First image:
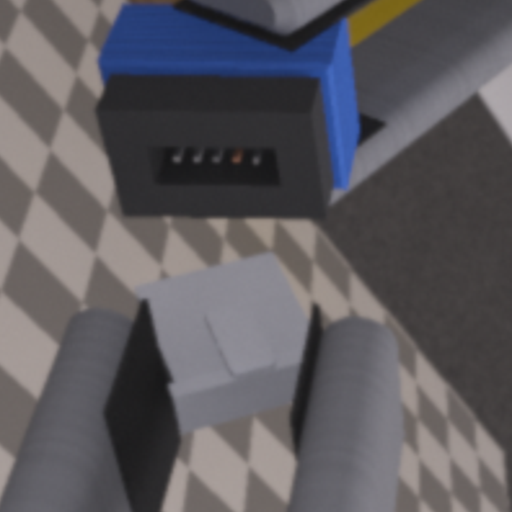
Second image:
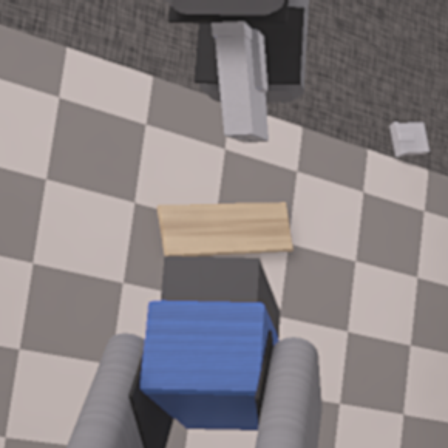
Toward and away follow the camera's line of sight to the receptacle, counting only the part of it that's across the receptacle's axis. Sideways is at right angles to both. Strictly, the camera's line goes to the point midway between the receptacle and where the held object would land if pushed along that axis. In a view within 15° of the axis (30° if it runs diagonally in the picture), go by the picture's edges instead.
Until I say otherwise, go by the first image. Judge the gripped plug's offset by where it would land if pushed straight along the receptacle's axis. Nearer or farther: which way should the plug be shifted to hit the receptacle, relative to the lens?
Farther
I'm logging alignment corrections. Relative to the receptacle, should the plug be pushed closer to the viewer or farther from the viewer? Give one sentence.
It should be pushed farther from the viewer.
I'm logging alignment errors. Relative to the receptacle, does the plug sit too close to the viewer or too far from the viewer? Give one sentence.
It sits too close to the viewer.
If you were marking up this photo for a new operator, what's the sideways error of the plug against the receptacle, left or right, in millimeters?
Right, 3.1 mm
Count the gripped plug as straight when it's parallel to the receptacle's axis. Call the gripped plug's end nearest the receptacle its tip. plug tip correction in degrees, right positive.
26
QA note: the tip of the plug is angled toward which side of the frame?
Left
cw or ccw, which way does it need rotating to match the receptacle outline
ccw
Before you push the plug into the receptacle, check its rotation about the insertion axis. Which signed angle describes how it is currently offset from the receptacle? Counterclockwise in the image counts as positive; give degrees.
-2°
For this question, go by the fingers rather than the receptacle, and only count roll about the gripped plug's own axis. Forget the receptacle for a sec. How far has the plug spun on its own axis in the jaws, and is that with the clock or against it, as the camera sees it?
2 degrees with the clock
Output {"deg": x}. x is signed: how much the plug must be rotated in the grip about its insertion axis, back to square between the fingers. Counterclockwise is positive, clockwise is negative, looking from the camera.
{"deg": 2}
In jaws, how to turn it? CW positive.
-2°
